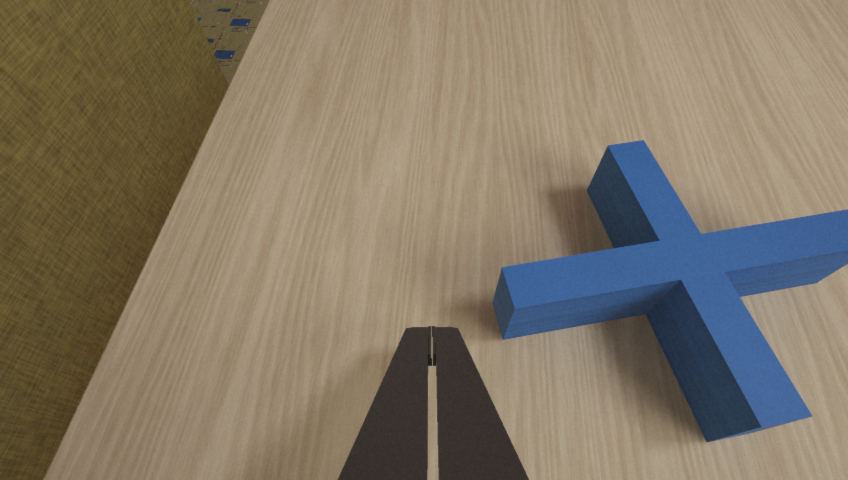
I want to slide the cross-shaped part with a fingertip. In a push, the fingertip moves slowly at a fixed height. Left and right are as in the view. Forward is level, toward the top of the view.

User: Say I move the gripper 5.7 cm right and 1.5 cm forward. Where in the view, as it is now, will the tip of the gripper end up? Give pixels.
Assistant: (606, 287)

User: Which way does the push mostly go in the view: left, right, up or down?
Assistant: right

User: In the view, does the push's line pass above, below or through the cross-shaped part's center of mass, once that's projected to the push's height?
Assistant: Through it

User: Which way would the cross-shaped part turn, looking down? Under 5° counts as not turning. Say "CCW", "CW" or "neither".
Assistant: neither
